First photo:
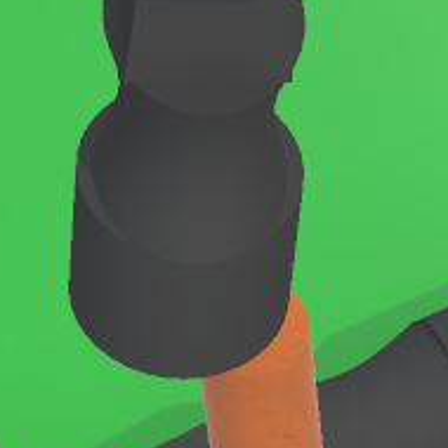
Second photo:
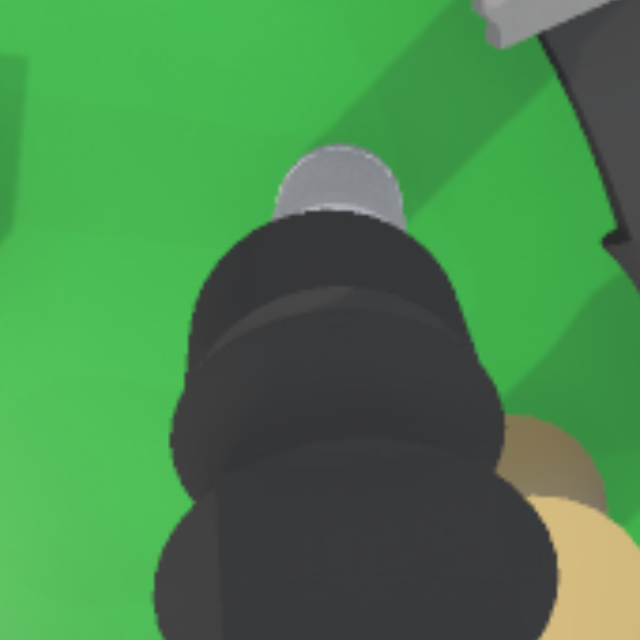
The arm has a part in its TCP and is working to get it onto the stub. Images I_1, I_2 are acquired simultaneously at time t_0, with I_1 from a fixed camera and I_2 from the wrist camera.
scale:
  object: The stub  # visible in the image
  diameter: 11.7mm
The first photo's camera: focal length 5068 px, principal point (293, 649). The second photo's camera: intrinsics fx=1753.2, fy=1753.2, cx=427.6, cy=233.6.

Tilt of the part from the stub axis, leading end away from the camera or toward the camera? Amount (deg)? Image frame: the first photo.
toward, 3°
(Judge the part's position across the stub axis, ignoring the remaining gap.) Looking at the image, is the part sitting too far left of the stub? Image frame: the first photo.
Yes
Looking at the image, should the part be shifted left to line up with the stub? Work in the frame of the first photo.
No
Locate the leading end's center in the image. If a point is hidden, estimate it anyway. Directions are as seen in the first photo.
(178, 291)
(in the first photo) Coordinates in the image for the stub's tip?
(251, 328)
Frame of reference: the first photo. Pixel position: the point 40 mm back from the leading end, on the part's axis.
(202, 28)
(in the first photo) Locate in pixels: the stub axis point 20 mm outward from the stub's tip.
(237, 213)
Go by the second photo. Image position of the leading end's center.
(327, 340)
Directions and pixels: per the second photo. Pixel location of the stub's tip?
(329, 399)
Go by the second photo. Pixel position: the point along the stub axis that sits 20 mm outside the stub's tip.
(325, 466)
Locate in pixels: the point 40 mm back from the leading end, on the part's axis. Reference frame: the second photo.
(356, 575)
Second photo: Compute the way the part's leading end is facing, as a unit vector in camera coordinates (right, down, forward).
[-0.10, -0.29, 0.95]
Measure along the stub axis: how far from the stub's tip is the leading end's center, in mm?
7 mm
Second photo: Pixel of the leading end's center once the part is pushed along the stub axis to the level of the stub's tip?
(328, 321)
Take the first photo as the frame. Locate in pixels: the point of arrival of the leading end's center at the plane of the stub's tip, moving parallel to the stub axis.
(184, 332)
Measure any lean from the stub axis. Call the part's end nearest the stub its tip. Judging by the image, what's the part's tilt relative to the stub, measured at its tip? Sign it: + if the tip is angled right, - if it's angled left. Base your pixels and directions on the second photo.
-3°
